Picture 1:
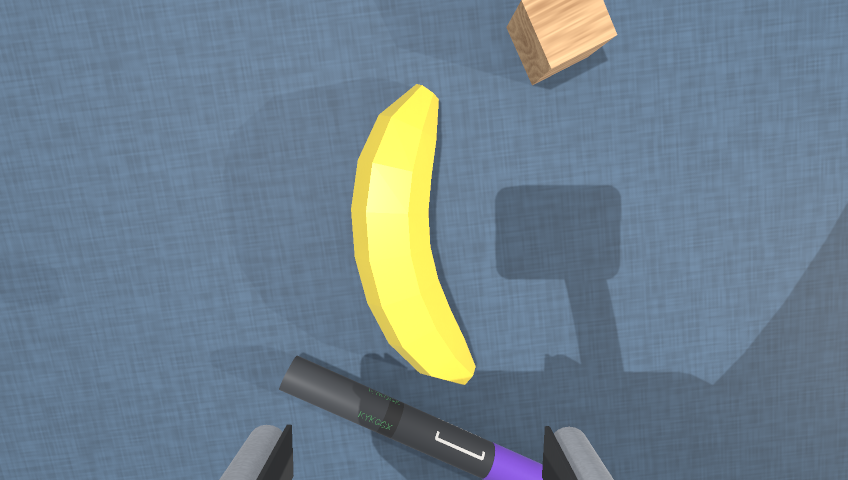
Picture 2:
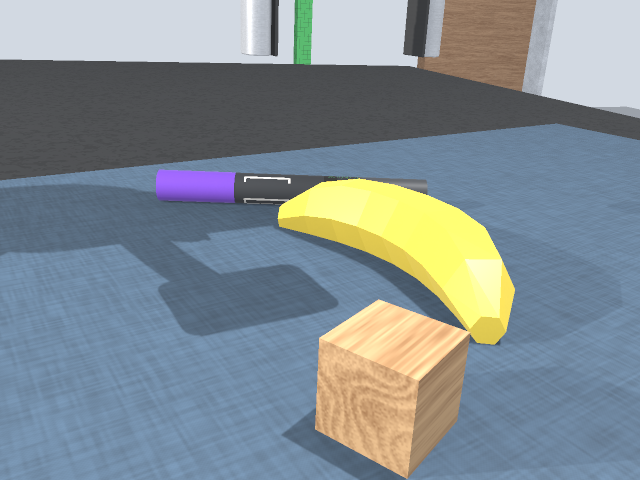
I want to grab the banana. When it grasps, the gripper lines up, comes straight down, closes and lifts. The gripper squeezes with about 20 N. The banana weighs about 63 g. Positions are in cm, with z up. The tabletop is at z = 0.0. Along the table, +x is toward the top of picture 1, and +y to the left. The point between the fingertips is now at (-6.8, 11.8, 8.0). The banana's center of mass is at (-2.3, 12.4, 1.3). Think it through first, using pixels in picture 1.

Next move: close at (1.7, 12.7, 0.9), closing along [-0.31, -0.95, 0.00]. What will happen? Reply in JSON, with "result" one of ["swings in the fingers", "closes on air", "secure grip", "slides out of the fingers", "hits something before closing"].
Open fingertips: (319, 125) and (476, 177)
Their height above the table: 0.9 cm
Way in: clear.
The fingers overlap it by 1.8 cm from their tips.
Width at the pads: 3.0 cm
Once gripped, the pads press on it about 10° from head-on.
Weight: about 63 g
Center of mass: (405, 249), 3.7 cm horizontally from the middle of where it's gripped
The pads can hold that.
Answer: {"result": "secure grip"}
